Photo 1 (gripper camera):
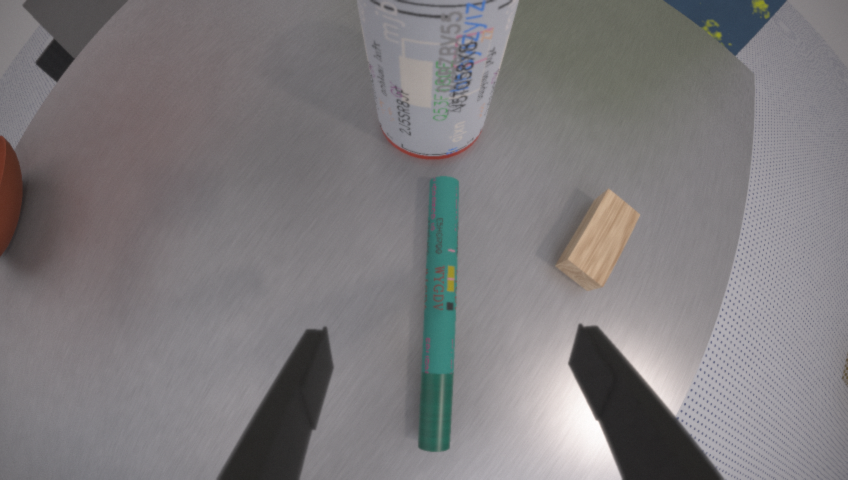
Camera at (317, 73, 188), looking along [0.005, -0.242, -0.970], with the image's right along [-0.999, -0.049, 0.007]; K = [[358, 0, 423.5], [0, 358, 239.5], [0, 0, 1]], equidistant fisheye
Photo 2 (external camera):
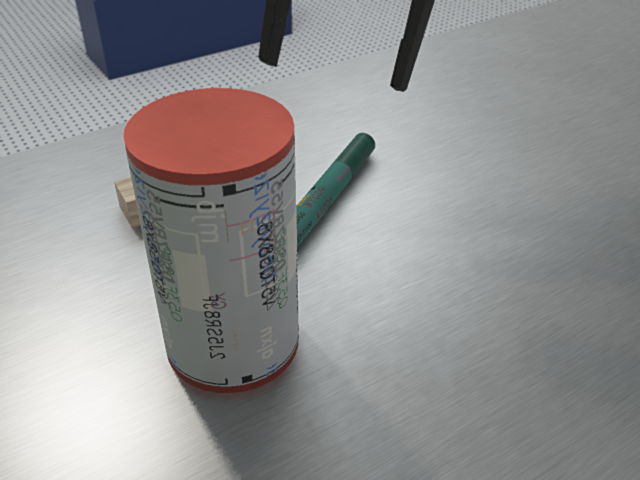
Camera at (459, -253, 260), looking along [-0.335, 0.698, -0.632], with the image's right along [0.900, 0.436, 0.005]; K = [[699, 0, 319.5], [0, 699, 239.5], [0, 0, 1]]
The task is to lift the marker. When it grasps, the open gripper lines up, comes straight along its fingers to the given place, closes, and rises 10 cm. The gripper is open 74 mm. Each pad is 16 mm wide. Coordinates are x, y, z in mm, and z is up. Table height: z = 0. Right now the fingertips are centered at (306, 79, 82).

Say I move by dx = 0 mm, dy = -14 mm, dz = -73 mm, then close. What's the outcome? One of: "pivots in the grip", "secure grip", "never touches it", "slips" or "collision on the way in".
secure grip

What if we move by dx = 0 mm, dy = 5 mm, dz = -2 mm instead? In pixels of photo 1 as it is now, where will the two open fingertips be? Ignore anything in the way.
(331, 365) and (570, 361)

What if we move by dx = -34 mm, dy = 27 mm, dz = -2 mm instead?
(440, 438) and (650, 413)

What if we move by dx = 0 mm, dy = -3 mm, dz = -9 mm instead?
(338, 337) and (562, 334)

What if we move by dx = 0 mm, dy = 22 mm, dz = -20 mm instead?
(341, 405) and (547, 402)
